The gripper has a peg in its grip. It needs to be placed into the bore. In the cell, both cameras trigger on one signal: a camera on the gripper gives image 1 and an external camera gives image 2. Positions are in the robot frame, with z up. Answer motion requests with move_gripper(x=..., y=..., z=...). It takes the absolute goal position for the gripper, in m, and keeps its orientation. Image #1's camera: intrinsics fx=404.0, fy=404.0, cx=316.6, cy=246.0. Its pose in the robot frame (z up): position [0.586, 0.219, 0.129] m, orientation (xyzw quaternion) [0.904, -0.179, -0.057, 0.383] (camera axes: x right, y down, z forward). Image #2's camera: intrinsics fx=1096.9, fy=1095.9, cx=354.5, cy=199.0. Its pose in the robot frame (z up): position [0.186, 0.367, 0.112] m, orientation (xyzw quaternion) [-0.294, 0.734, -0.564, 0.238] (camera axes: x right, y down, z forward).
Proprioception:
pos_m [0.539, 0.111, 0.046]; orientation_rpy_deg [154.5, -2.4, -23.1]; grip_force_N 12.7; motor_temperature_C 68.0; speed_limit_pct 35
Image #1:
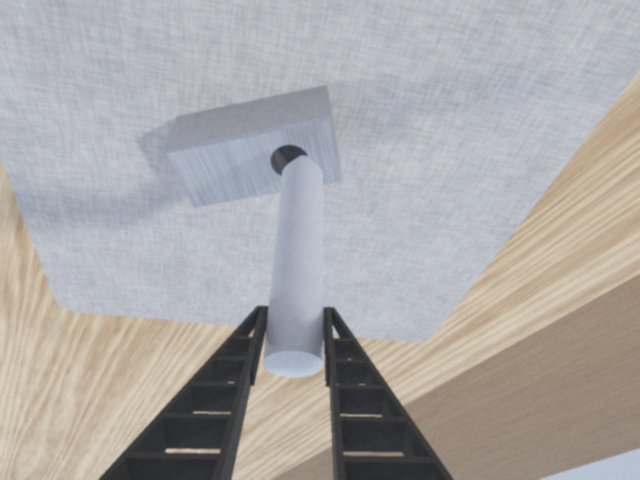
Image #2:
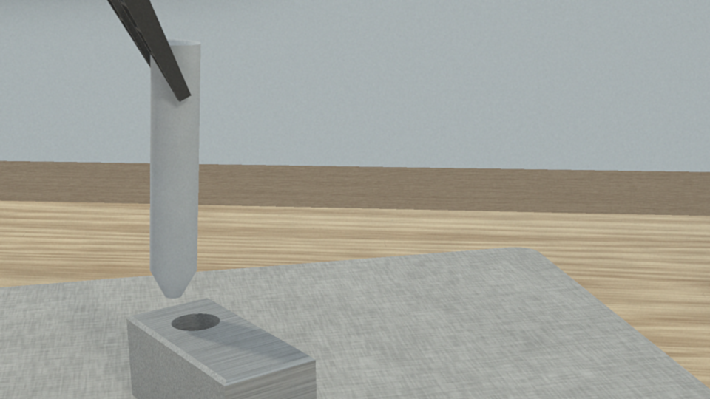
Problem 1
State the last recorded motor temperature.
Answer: 68.0 C
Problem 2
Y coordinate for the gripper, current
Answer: 0.111
